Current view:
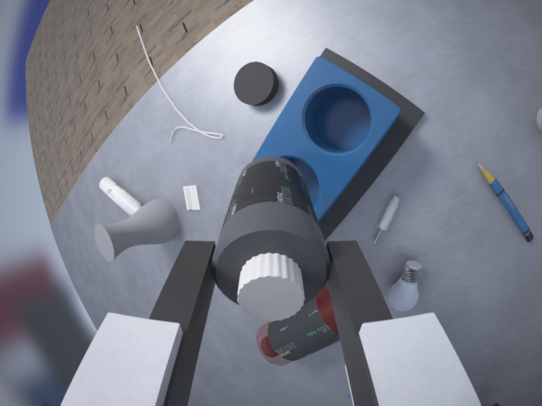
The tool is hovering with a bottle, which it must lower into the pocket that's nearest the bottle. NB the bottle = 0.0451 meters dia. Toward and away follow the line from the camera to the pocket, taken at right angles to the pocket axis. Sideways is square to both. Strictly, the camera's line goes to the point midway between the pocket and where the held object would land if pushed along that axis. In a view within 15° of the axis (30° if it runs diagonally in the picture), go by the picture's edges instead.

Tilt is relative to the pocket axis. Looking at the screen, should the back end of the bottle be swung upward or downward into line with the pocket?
upward

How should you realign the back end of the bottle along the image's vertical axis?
Tilt it up

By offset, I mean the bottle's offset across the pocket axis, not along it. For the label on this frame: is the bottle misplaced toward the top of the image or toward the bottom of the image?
Top

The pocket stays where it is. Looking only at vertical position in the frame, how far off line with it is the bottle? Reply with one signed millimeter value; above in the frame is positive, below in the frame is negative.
+6 mm

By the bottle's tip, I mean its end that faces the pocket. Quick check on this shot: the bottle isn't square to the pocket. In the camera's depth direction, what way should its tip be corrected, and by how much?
Toward the camera, 18°

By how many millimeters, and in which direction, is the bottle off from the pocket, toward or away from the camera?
6 mm toward the camera
